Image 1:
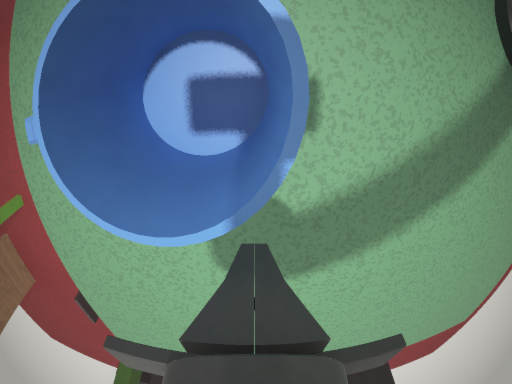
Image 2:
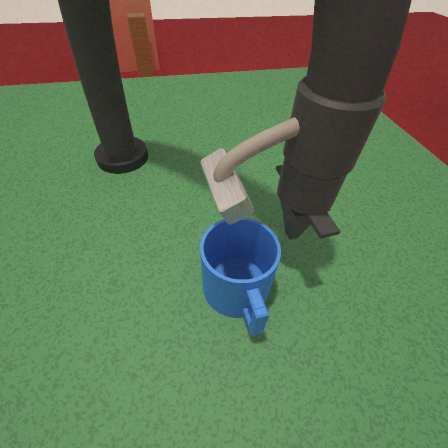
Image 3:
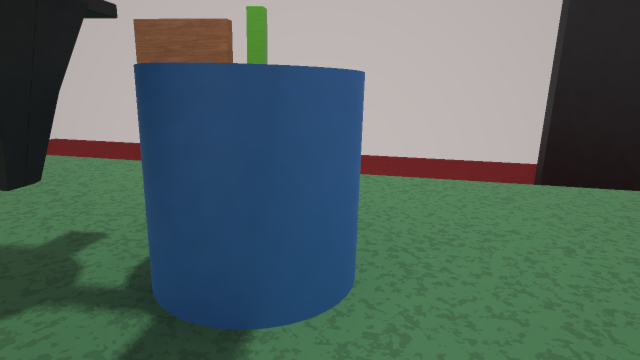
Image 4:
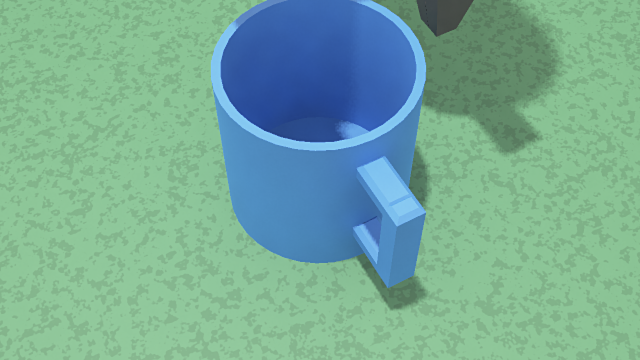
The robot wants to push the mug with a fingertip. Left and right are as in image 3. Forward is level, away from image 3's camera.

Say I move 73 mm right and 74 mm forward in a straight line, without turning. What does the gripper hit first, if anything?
The mug
